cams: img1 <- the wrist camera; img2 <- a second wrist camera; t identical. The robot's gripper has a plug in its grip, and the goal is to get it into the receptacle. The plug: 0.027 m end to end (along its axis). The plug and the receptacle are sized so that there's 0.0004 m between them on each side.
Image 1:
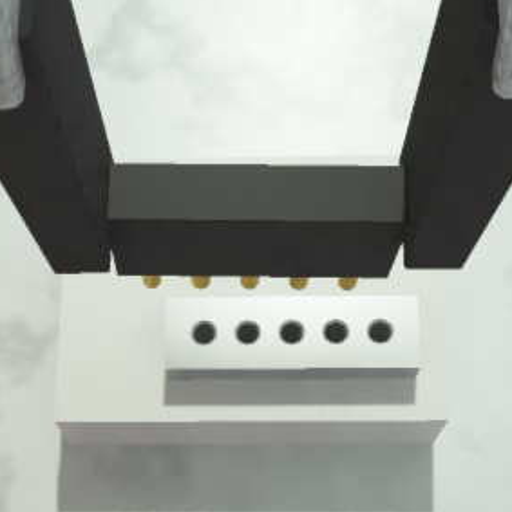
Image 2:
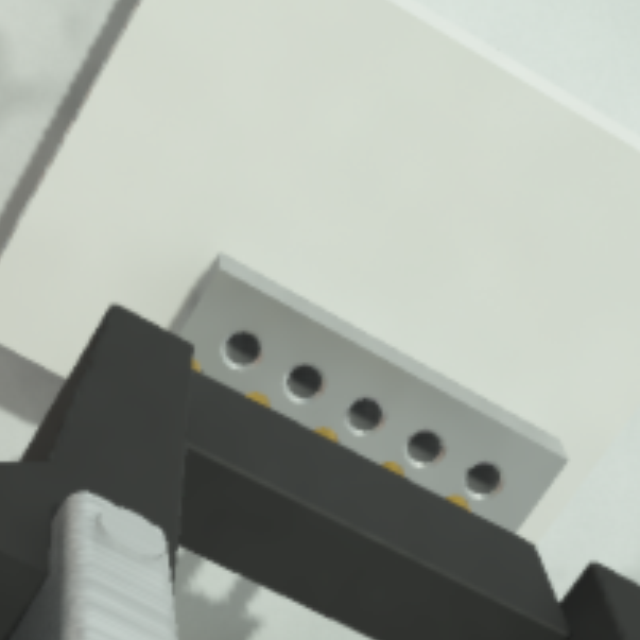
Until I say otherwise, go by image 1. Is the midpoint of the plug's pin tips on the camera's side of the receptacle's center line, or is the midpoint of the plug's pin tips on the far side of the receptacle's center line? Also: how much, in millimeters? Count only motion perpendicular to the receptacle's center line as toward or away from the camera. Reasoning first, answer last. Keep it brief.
Image 1: leading end at (249, 280), receptacle at (291, 332)
Image 2: leading end at (322, 441), receptacle at (365, 416)
Let g be the gap along the axis, d the offset away from image 1's camera, and s the offset to the right in image 1
s ≈ -7.6 mm
In image 1 it looks 7.7 mm out along the axis: 0.39 g + 0.92 d + 0.05 s = 7.7
In image 2 it looks 1.7 mm out along the axis: 0.41 g - 0.67 d + 0.62 s = 1.7
Solving: g = 17.7 mm, d = 1.3 mm
Answer: far side, 1.3 mm
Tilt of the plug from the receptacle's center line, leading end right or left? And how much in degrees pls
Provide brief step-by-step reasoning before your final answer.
Leading end at (249, 280)
20 mm back along its center line: (255, 218)
If it were straight, that would be at (248, 218)
The difference has a component of 6.6 px right
At about 6.99 px/mm, that's 6.6 / 6.99 = 0.9 mm
Its tail end leans asin(0.9 / 20) = 3° that way, so its leading end points left
Answer: left, 3 deg
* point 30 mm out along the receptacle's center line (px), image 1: (298, 254)
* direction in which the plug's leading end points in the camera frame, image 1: [0.00, 0.26, 0.97]
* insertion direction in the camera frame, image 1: [0.05, 0.26, 0.97]
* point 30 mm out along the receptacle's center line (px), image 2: (387, 541)
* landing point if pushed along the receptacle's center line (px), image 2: (315, 374)
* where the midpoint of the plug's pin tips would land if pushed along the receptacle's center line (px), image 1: (250, 324)
